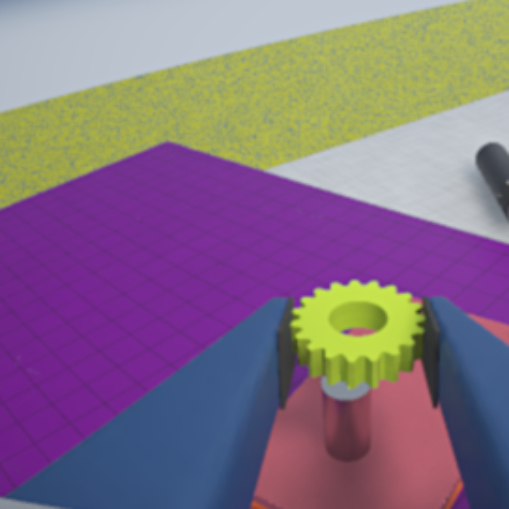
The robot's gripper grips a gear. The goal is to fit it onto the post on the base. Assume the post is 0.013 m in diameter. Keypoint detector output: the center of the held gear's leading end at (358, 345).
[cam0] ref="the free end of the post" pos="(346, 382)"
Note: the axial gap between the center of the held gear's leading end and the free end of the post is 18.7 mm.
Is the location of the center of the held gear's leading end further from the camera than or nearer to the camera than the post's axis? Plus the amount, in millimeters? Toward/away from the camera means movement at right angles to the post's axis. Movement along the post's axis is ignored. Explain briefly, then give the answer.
Leading end at (358, 345), post at (346, 382)
Gap along the axis ≈ 18.7 mm
Pushed straight on, it lands at (359, 400)
Its miss has a component of 17.8 px nearer to the camera
Scale that way ≈ 2.68 px/mm
Offset = 17.8 / 2.68 = 6.6 mm
Final answer: 6.6 mm nearer
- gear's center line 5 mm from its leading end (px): (358, 328)
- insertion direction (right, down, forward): [0.01, 0.92, 0.39]
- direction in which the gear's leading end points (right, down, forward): [0.01, 0.93, 0.37]
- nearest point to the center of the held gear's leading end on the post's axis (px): (345, 327)
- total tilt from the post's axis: 1 degree
